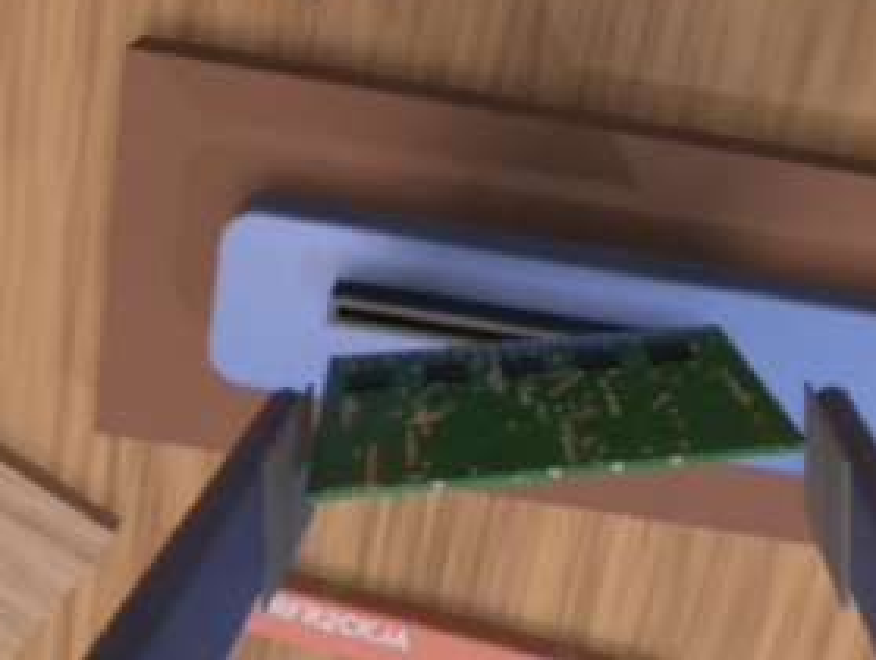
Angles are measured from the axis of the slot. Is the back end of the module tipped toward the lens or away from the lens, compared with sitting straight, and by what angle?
Toward the lens, 11°
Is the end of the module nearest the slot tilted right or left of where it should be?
left
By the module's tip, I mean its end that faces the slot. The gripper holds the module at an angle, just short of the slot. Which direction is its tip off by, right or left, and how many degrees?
Left, 9 degrees
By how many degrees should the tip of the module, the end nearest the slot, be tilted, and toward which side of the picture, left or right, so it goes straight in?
9° to the right
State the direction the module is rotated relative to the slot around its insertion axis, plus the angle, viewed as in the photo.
counterclockwise, 11°
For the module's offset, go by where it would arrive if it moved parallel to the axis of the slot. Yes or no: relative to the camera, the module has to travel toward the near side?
No
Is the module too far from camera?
No
